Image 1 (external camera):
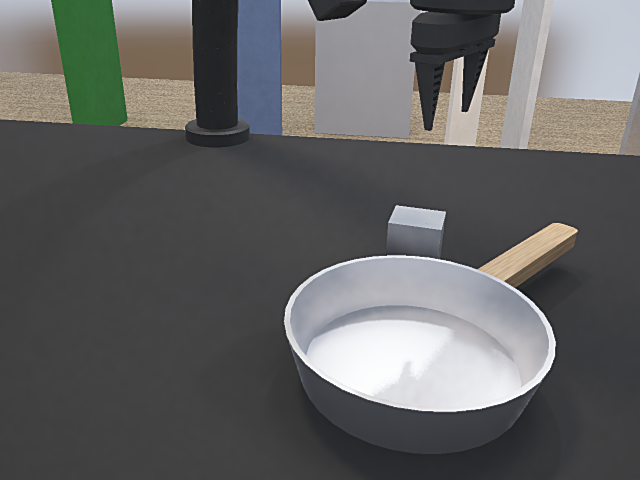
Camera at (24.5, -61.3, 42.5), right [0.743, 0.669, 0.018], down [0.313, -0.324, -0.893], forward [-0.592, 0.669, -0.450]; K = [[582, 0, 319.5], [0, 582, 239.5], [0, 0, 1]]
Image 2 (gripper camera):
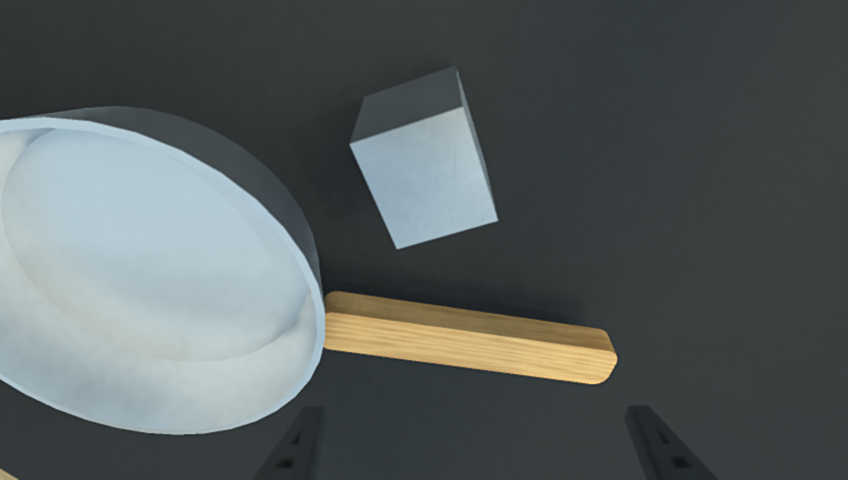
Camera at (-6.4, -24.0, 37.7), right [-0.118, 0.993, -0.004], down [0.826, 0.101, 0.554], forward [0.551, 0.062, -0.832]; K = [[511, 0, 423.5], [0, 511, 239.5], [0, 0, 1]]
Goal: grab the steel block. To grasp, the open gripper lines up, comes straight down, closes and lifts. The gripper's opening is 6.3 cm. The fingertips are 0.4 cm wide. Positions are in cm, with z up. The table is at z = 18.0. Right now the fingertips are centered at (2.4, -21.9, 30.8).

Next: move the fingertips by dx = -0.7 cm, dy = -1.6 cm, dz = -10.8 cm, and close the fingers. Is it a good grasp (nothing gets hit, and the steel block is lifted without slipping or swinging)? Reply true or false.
true

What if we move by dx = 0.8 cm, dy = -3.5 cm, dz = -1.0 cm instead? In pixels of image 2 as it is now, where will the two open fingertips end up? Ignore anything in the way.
(181, 387) and (453, 387)

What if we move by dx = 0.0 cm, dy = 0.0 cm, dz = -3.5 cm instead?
(348, 303) and (582, 302)
